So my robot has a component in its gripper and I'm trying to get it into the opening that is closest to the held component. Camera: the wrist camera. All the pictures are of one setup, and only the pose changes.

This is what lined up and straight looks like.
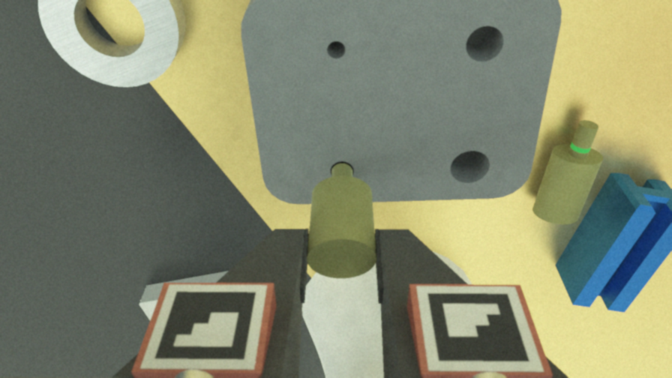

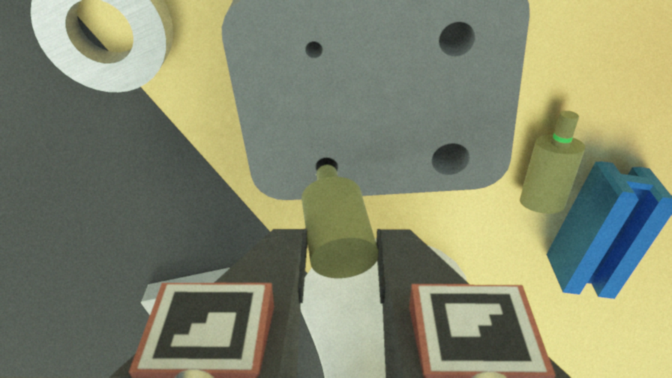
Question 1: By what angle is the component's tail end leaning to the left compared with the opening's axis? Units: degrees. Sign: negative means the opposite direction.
-8
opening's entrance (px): (326, 166)

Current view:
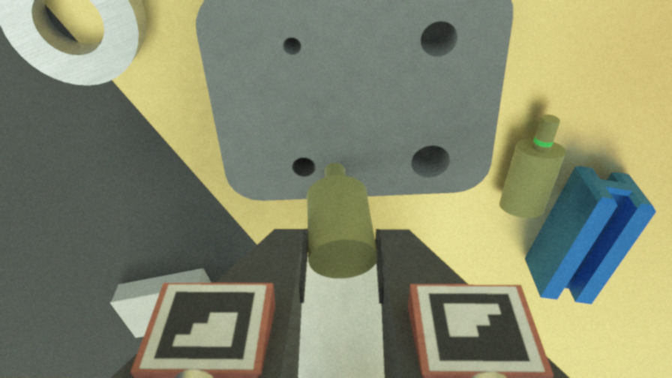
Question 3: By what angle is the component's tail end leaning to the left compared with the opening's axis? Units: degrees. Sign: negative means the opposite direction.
-3
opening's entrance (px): (303, 167)

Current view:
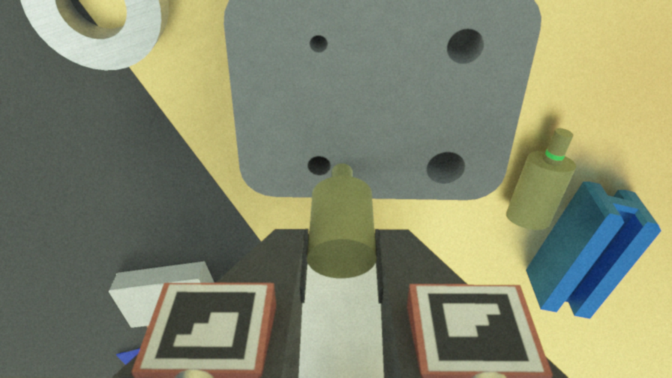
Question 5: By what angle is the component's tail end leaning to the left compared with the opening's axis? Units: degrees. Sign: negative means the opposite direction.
0
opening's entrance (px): (319, 165)

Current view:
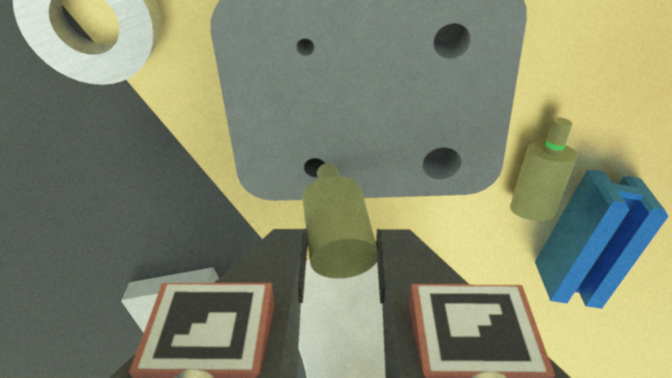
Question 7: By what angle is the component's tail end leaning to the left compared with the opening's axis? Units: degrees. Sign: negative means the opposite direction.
-8
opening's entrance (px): (315, 167)

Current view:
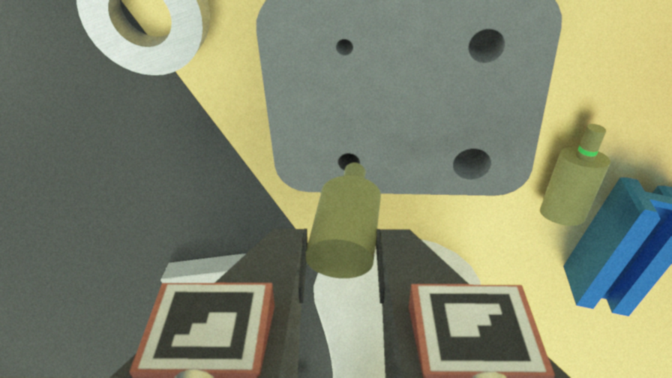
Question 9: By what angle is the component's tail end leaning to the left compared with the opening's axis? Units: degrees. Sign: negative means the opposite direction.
2
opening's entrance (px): (348, 162)

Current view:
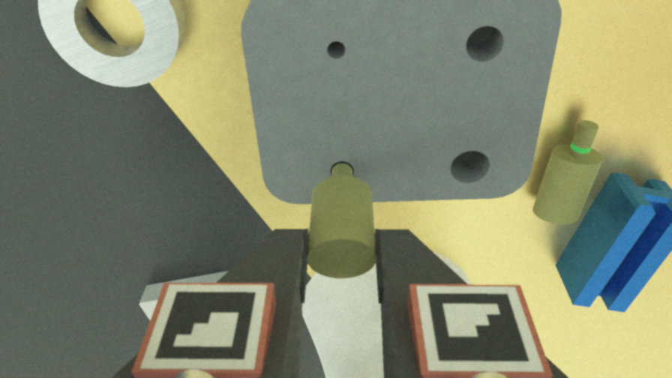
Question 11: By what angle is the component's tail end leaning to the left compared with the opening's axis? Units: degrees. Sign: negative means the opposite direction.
0
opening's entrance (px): (342, 171)

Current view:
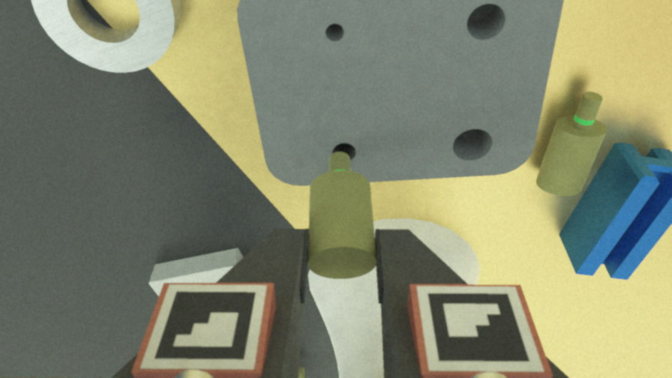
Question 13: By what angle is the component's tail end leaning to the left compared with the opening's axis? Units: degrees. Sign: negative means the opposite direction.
-1
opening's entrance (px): (344, 152)
